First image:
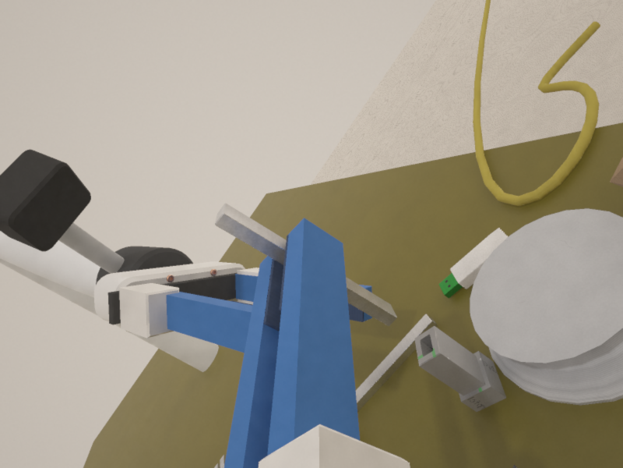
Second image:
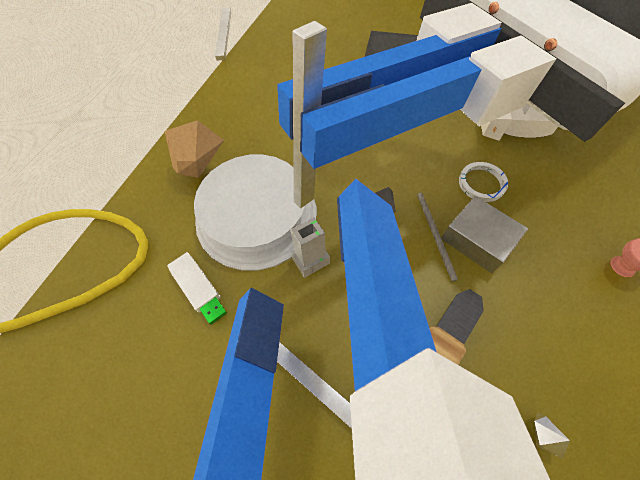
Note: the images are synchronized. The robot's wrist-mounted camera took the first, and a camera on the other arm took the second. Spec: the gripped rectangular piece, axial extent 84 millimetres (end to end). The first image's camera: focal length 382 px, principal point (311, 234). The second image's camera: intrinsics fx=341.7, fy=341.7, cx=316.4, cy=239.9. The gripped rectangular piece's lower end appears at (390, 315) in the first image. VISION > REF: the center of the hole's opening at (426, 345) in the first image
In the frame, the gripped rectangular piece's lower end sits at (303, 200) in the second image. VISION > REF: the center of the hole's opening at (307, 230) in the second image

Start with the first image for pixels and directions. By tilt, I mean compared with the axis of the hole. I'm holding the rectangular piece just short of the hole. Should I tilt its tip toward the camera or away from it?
Toward the camera.
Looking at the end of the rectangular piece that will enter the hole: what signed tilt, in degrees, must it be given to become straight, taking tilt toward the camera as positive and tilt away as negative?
4.6°
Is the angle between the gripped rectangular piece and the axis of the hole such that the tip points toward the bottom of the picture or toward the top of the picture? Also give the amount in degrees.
3.4 degrees up
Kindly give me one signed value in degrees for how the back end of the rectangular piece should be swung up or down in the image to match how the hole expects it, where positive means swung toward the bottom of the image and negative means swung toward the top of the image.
-3.4°
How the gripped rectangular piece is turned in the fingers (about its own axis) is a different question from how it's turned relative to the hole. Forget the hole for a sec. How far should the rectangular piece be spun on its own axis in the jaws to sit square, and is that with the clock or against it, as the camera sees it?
12.6 degrees with the clock
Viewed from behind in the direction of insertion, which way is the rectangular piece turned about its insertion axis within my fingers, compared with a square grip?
Anticlockwise
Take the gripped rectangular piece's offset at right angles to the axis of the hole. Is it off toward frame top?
Yes
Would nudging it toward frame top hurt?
Yes
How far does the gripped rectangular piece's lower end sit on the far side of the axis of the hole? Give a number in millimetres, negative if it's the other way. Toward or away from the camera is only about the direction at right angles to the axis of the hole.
-2.3
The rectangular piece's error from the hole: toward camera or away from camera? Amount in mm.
Toward camera, 2.3 mm.
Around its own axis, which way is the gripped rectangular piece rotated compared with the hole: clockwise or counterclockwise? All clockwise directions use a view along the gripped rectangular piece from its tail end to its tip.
counterclockwise
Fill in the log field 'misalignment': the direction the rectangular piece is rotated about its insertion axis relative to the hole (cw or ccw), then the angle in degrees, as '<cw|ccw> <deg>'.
ccw 12.6
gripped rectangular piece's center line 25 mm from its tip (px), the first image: (346, 289)
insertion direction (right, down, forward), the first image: [0.77, 0.56, 0.29]
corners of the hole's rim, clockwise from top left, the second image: (297, 230), (312, 223), (317, 230), (302, 238)
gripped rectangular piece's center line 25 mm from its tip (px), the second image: (305, 166)
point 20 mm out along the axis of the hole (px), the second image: (305, 211)
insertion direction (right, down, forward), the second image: [0.03, 0.47, 0.88]
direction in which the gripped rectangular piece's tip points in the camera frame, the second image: [-0.06, 0.51, 0.86]
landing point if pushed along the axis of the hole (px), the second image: (306, 226)
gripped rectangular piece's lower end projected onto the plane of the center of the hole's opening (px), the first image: (431, 344)
